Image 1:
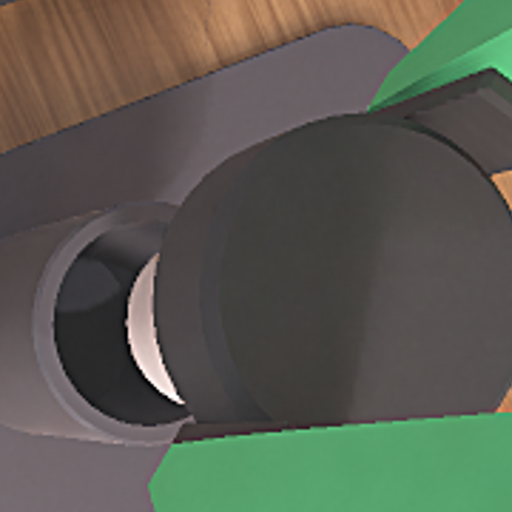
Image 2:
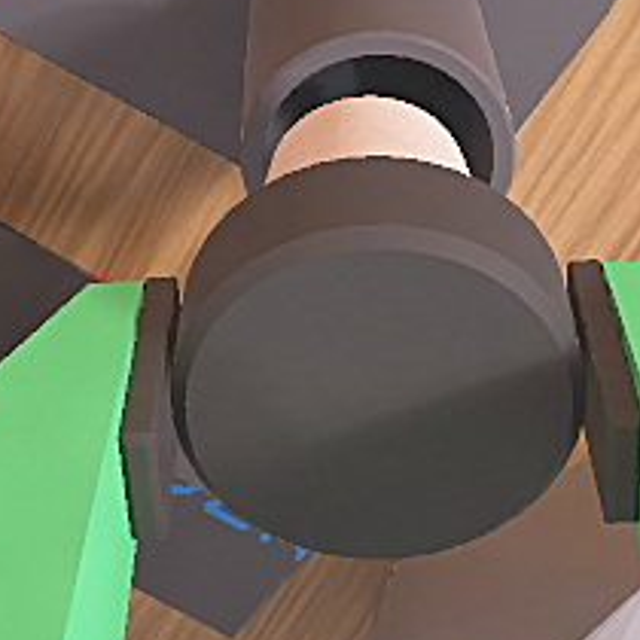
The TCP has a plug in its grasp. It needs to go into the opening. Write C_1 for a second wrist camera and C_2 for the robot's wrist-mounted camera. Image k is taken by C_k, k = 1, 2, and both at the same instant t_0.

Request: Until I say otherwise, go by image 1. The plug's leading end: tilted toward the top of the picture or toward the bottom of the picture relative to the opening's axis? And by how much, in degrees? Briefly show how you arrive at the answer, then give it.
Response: Leading end at (208, 322)
20 mm back along its center line: (331, 301)
If it were straight, that would be at (337, 312)
The difference has a component of 11.4 px toward the top of the picture
At about 13.69 px/mm, that's 11.4 / 13.69 = 0.8 mm
Its tail end leans asin(0.8 / 20) = 2° that way, so its leading end points toward the bottom of the picture
=> 2° down

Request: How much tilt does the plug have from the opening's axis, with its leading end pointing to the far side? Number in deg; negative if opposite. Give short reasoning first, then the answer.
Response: If it were straight, the plug would be seen about 27° from end-on
It's seen about 26° from end-on
Its tail end leans 27 - 26 = 1° to the near side, so its leading end points to the far side
=> +1

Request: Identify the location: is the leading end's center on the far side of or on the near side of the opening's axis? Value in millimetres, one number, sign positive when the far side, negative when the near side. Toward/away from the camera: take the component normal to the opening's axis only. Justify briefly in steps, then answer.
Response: Image 1: leading end at (208, 322), opening at (150, 323)
Image 2: leading end at (367, 183), opening at (378, 159)
Let g be the gap along the axis, d the offset away from image 1's camera, and s the offset downward in image 1
s ≈ 0.2 mm
In image 1 it looks 5.0 mm out along the axis: 0.42 g + 0.91 d = 5.0
In image 2 it looks 1.7 mm out along the axis: 0.48 g - 0.73 d - 0.48 s = 1.7
Solving: g = 7.1 mm, d = 2.2 mm
=> +2.2
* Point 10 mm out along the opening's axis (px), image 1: (201, 319)
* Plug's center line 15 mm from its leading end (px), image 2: (373, 302)
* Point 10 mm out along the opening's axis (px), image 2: (385, 224)
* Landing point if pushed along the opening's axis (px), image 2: (363, 139)
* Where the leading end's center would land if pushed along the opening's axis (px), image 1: (172, 324)

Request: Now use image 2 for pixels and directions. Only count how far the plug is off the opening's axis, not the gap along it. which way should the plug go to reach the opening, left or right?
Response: right

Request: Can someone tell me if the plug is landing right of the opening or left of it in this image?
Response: It's landing left of it.
